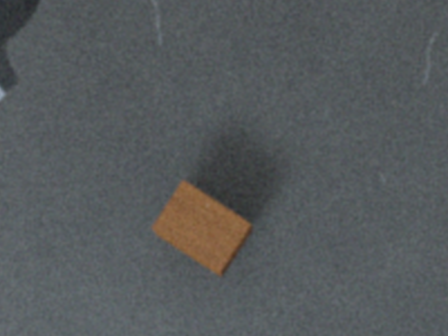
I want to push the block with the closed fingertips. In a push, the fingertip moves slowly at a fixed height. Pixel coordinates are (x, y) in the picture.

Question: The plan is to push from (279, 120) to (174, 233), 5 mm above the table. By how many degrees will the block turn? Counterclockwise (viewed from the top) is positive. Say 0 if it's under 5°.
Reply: 61
